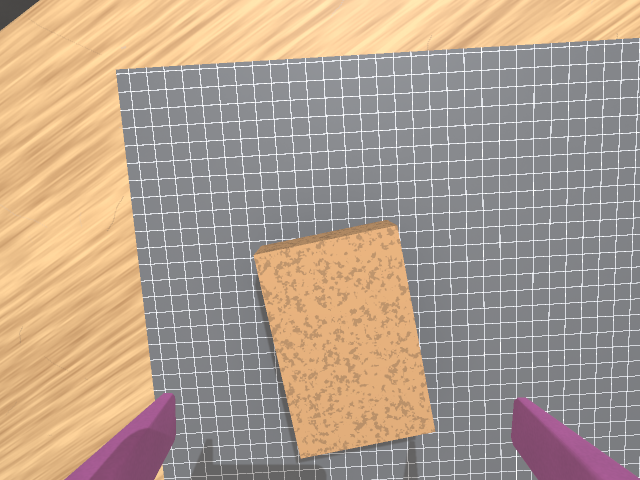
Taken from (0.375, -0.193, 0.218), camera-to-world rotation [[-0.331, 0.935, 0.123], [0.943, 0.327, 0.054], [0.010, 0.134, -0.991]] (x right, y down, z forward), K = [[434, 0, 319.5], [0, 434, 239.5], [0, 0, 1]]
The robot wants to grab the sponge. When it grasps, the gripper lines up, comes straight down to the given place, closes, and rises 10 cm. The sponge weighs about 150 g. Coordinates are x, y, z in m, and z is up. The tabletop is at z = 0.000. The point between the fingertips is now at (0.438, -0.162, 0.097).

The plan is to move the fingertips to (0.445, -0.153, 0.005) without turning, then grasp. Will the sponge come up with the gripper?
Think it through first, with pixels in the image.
Open fingertips: (244, 337) and (442, 340)
Their height above the table: 0.005 m
Way in: clear.
The fingers overlap it by 0.023 m from their tips.
Width at the pads: 0.069 m
Once gripped, the pads press on it about 10° from head-on.
Weight: about 150 g
Center of mass: (345, 335), 0.005 m horizontally from the middle of where it's gripped
The pads can hold that.
Answer: Yes.
